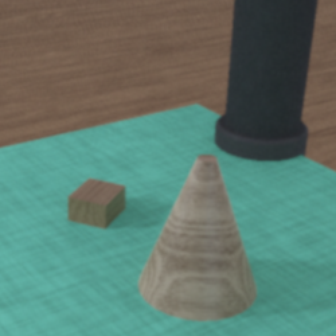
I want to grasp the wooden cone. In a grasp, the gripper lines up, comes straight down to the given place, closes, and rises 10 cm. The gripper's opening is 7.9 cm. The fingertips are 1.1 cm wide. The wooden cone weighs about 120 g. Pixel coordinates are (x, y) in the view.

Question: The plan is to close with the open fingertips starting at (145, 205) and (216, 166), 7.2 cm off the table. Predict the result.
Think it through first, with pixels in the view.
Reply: Way in: clear.
The fingers overlap it by 0.9 cm from their tips.
They meet a corner or a slope.
That's too steep for friction to hold.
Answer: It slips out as the fingers close.
